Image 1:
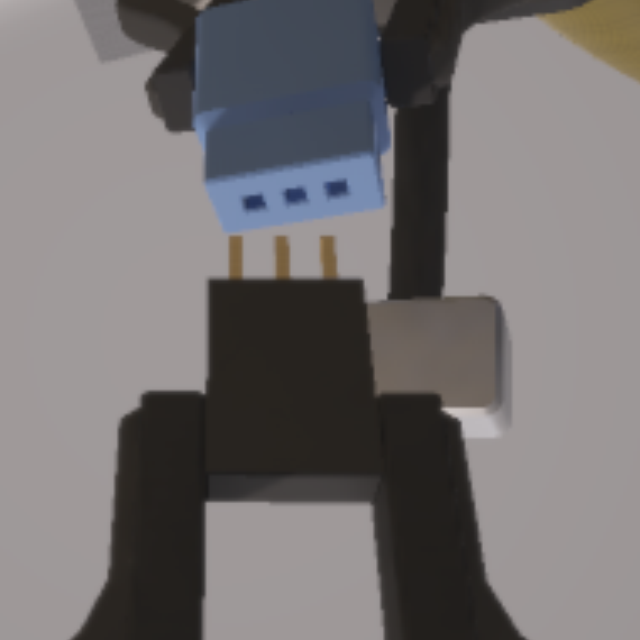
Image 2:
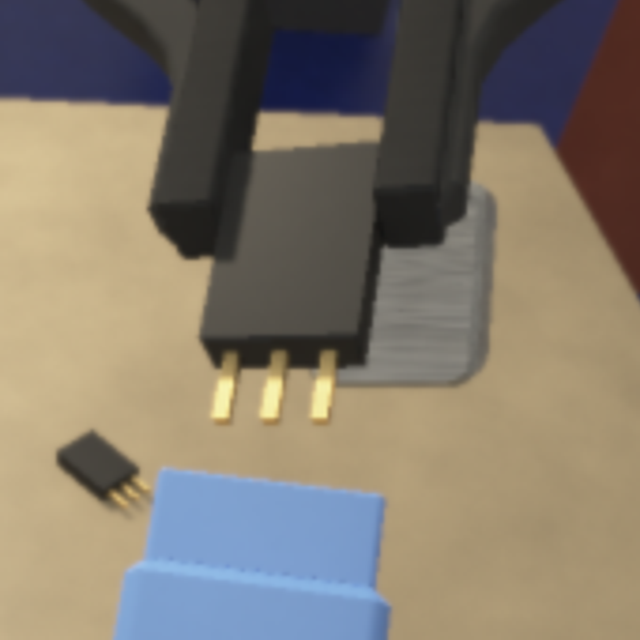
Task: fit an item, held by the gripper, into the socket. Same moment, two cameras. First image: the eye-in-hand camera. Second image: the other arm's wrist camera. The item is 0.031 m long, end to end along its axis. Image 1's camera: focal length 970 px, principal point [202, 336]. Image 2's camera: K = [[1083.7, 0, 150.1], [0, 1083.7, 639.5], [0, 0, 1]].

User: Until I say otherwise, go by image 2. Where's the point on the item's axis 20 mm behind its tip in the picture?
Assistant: [299, 250]
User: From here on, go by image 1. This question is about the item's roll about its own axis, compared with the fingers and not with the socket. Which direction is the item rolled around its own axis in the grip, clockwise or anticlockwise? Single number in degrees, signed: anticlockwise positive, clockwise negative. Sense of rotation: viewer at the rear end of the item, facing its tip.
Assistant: 0.0
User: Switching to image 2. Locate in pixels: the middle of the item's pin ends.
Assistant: [270, 421]
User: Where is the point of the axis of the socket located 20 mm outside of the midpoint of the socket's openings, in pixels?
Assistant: [296, 309]
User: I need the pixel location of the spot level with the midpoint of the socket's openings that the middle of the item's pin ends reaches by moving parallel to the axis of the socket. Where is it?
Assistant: [256, 515]
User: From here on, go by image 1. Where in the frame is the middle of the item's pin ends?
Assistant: [281, 240]
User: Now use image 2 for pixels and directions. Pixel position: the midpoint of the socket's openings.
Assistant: [269, 500]
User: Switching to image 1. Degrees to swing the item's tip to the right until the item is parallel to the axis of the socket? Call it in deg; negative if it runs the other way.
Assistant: 0.8
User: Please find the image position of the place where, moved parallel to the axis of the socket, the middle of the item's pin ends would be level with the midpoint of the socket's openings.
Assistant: [279, 173]
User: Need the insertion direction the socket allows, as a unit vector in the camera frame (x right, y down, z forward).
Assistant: [0.02, -0.84, 0.55]
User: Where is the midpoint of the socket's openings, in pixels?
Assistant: [295, 196]
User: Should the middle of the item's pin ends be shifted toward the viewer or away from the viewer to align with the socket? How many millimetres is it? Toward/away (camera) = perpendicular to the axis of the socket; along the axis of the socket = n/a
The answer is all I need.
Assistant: 4.2 mm away
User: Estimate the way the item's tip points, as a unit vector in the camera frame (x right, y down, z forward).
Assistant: [0.01, -0.81, 0.58]
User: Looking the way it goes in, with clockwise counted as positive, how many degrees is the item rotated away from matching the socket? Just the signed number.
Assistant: +15.5
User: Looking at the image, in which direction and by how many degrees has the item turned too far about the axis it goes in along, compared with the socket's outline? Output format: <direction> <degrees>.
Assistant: clockwise 15.5
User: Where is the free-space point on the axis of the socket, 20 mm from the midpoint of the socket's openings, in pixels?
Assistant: [301, 335]
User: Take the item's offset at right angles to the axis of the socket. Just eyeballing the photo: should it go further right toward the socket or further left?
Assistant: It should go further right.
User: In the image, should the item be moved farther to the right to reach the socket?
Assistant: Yes
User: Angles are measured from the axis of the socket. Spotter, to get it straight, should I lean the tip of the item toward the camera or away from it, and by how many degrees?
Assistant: Toward the camera, 2.4°
